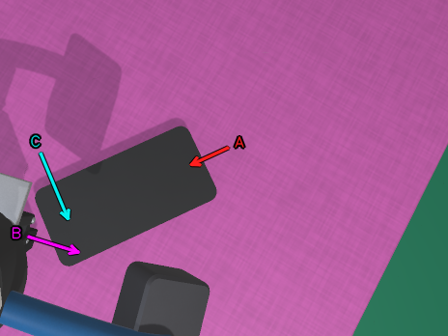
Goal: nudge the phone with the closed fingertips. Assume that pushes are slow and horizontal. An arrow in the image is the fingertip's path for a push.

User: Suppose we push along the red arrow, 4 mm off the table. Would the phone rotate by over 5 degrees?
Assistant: No
